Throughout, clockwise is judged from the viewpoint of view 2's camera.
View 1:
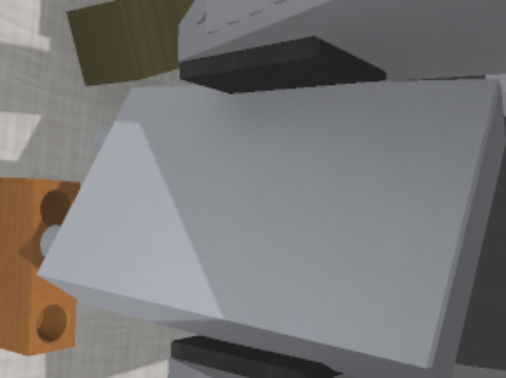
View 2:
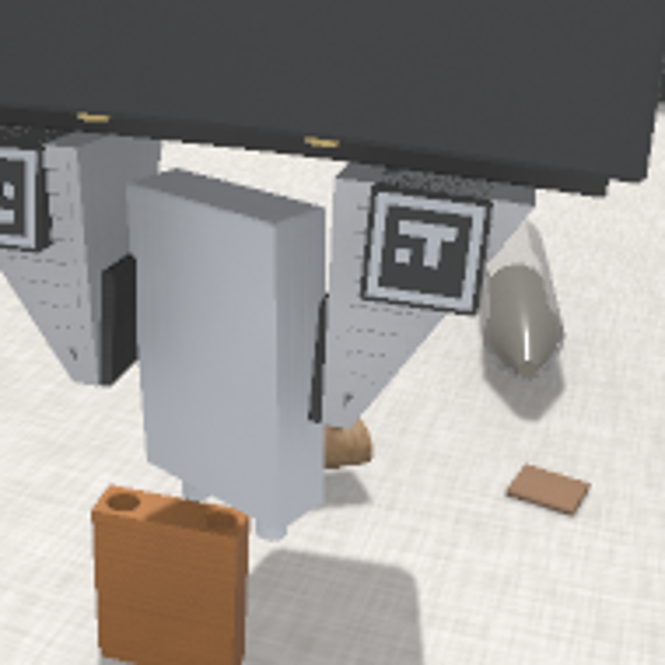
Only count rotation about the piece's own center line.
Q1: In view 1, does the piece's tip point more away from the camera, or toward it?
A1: Away

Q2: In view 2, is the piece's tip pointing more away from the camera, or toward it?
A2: Away

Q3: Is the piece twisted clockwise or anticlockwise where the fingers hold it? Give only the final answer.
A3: Clockwise
